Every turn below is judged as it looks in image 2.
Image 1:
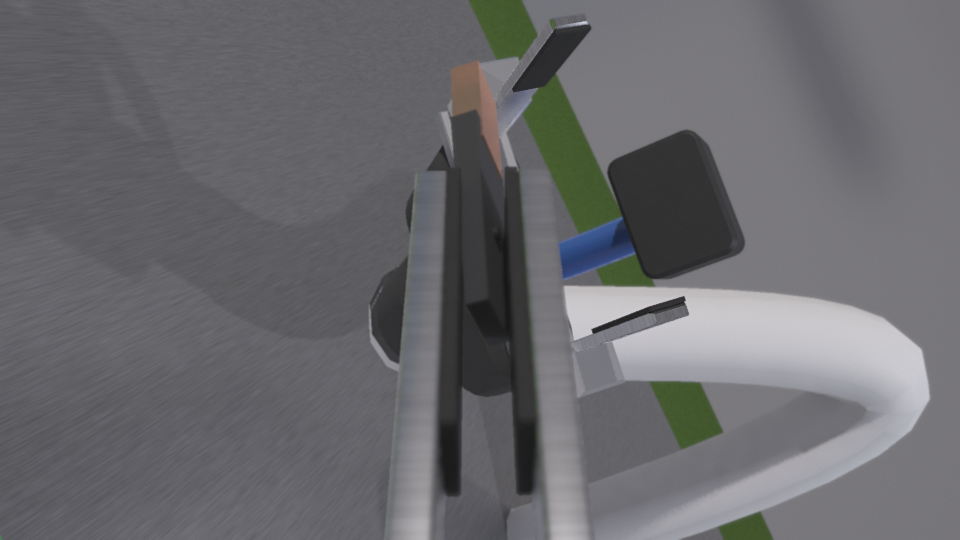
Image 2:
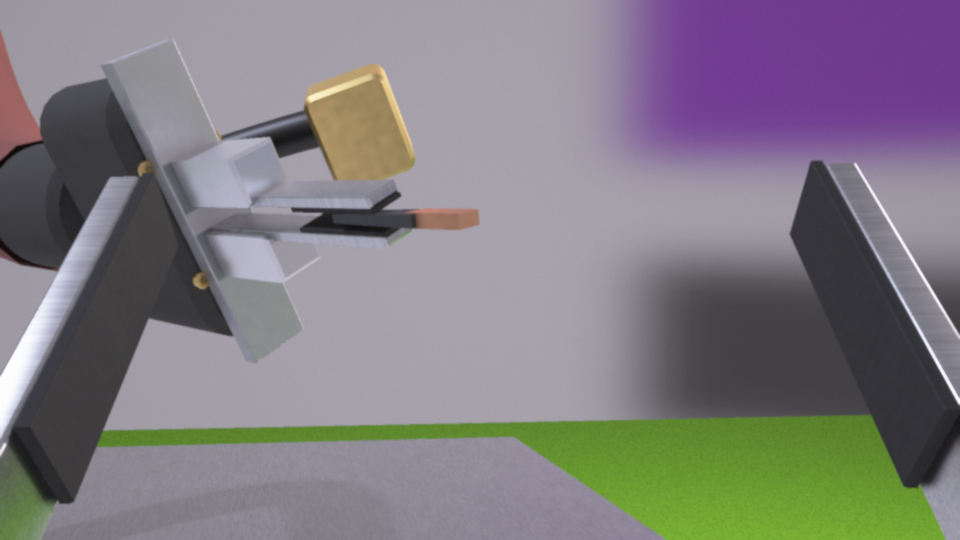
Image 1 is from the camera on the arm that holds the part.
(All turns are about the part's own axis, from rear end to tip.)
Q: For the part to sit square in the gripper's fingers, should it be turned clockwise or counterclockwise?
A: Counterclockwise
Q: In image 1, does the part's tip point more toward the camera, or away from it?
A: Away
